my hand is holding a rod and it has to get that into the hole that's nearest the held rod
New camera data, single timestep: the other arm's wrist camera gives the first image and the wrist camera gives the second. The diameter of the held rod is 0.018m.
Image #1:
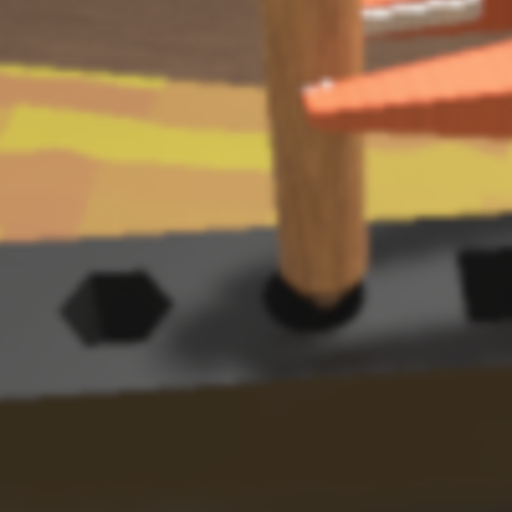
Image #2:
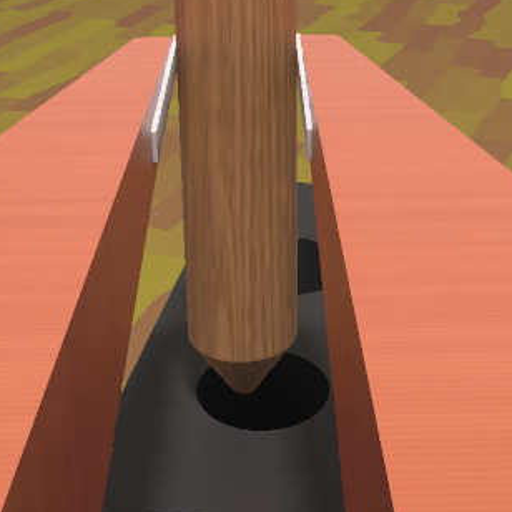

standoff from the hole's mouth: 2 mm
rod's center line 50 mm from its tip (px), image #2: [237, 105]
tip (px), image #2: [244, 386]
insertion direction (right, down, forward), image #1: [0.01, 0.54, 0.84]
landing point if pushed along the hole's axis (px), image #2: [244, 394]
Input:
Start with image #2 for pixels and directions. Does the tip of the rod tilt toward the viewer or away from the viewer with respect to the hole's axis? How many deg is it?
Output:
0.0°
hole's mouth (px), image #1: [314, 295]
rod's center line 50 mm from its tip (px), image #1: [315, 102]
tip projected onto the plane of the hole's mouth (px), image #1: [325, 303]
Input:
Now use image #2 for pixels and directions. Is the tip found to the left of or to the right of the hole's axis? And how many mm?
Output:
left, 3 mm
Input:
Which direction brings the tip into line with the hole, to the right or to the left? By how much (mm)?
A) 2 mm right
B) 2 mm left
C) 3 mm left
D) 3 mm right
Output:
D
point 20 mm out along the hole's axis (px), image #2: [261, 283]
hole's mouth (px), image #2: [262, 388]
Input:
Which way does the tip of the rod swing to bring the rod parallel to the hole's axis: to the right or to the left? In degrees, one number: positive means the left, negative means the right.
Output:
0.0
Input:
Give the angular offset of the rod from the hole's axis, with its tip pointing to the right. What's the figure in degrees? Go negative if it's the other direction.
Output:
0.0
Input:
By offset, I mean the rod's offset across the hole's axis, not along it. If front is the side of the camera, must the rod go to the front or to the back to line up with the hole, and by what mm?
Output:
To the back, 2 mm.
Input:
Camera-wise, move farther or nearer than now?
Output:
Farther
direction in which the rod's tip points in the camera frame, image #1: [0.01, 0.54, 0.84]
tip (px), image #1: [325, 298]
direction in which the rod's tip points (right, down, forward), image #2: [0.01, 0.95, 0.31]
